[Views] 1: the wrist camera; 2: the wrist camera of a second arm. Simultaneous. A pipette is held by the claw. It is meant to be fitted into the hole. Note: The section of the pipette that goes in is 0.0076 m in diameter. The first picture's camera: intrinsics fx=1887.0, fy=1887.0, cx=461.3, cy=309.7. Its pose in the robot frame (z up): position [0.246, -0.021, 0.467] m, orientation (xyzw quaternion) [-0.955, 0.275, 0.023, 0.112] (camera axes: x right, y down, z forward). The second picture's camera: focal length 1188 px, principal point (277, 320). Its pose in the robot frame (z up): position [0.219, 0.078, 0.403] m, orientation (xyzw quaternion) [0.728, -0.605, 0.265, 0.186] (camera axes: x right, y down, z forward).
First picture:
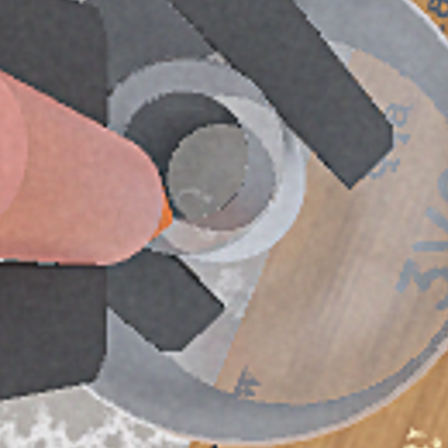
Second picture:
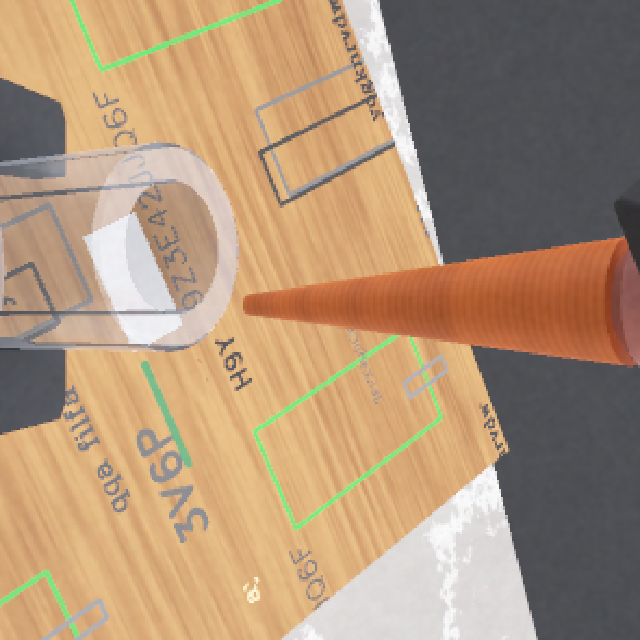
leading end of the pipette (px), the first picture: (162, 218)
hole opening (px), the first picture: (184, 155)
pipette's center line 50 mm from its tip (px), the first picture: (27, 178)
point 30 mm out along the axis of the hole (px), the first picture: (125, 120)
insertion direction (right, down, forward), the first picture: [-0.03, -0.01, 1.00]
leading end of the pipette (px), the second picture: (249, 304)
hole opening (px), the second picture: (173, 247)
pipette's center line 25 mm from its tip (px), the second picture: (569, 301)
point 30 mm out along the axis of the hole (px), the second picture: (551, 228)
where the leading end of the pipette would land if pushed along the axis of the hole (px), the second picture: (200, 305)
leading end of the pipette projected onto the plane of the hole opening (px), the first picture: (170, 220)

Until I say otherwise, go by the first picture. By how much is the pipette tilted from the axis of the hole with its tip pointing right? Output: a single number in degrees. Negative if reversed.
0.0

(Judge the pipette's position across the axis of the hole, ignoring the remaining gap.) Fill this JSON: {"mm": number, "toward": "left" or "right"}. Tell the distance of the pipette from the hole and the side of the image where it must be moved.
{"mm": 1, "toward": "right"}

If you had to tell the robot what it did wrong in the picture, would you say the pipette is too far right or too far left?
I'd say it's too far left.

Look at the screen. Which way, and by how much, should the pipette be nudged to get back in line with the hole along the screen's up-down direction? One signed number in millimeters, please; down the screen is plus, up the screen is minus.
-5 mm

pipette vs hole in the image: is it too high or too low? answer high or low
low

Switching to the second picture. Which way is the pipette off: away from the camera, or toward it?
away

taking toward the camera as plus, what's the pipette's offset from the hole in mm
-3 mm
